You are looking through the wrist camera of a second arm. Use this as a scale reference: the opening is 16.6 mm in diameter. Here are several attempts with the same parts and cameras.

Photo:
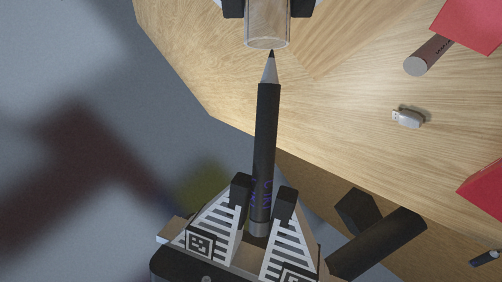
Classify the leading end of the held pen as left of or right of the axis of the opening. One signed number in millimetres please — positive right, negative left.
2.4
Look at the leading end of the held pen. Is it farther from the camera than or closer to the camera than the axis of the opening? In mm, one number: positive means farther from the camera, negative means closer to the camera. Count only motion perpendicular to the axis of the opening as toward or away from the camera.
0.4
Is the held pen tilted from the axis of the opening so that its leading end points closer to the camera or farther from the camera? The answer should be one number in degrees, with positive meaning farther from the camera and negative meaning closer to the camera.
-1
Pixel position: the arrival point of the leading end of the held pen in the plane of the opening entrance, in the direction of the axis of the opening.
(272, 44)

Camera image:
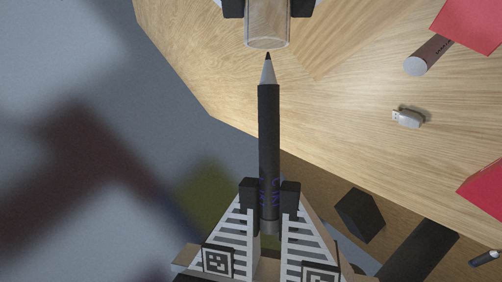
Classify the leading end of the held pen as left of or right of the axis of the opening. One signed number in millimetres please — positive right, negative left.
0.7
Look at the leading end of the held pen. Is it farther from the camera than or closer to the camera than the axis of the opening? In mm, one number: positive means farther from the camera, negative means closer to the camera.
4.5
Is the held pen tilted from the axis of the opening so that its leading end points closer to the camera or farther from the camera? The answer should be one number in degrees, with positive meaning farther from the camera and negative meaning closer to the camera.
1
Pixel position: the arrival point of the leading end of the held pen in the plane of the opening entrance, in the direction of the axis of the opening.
(268, 47)

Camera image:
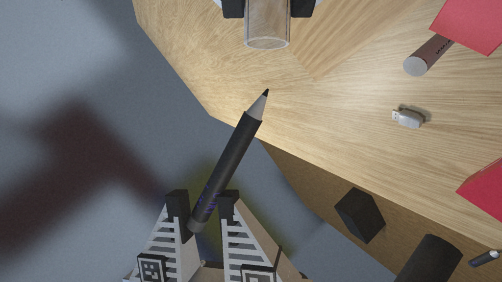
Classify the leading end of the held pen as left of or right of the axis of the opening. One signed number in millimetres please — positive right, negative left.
1.2
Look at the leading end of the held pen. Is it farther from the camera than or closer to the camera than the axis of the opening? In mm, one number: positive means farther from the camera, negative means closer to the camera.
6.4
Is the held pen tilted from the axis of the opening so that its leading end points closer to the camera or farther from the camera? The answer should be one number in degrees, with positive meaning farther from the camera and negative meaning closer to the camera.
-6
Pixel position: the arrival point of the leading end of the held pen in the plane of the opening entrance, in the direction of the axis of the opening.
(269, 48)

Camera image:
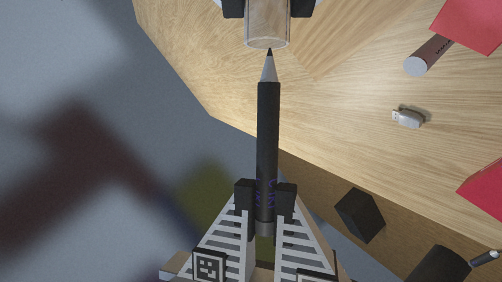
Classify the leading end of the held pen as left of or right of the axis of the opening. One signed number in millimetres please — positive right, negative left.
1.4
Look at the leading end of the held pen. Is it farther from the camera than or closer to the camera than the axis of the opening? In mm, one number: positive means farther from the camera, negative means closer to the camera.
0.8
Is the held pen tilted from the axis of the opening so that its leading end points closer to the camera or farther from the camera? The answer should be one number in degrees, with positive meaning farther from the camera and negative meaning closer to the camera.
0
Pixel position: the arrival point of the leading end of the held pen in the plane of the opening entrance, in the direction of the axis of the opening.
(270, 44)

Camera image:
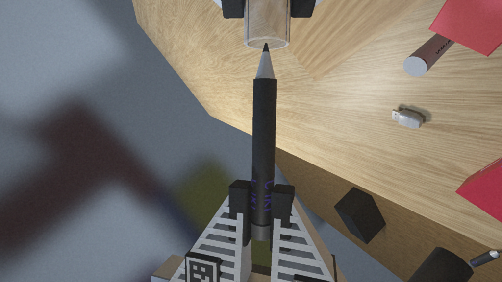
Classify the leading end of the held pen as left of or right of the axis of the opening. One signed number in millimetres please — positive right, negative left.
-0.2
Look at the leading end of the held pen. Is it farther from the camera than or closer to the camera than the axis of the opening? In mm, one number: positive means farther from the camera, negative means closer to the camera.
-4.0
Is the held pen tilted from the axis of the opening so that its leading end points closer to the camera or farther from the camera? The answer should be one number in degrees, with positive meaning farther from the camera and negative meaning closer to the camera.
0
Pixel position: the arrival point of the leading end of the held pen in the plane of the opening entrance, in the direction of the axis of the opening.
(266, 41)

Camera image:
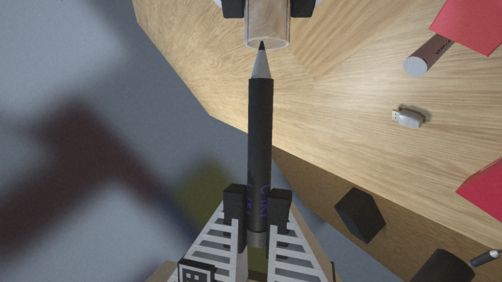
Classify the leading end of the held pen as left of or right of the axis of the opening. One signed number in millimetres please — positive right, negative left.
-1.9
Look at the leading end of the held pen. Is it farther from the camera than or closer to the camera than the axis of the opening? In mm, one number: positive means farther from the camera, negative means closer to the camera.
-8.5
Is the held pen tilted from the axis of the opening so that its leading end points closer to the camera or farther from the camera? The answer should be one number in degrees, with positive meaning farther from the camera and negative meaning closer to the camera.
0
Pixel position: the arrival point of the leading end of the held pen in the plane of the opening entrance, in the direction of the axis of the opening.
(262, 38)

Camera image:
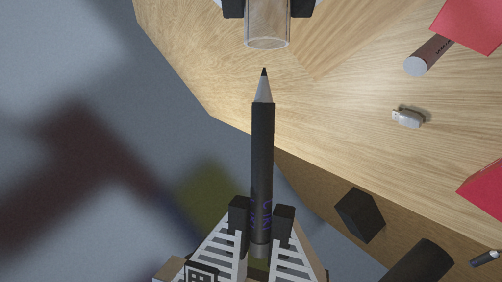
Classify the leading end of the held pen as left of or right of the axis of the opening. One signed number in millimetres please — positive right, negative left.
-0.8
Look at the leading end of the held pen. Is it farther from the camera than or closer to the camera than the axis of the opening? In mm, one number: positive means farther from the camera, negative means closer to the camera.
-3.1
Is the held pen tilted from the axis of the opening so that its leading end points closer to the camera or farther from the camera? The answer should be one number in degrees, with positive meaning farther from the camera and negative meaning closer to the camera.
0
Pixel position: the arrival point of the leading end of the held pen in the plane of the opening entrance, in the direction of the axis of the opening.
(264, 42)
